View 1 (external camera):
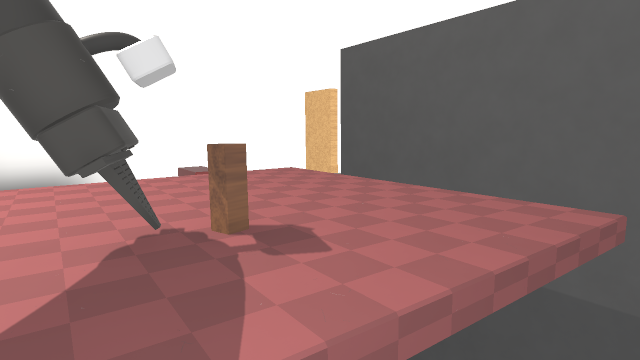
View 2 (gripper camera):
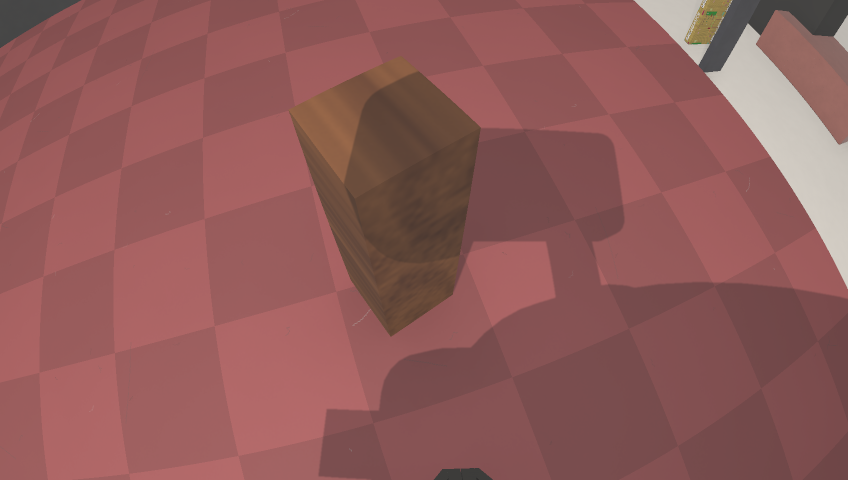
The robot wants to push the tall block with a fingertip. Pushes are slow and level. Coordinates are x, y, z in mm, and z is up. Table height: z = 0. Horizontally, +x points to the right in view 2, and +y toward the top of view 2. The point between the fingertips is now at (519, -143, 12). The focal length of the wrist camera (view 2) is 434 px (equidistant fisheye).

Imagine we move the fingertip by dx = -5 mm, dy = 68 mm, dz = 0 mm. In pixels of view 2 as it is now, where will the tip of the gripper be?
(437, 247)

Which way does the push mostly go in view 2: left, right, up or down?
up

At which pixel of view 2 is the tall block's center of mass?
(393, 228)

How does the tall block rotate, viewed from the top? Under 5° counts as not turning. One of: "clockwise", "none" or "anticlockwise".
anticlockwise

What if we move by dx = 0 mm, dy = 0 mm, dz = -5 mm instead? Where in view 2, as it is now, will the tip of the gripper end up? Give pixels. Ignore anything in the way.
(458, 473)
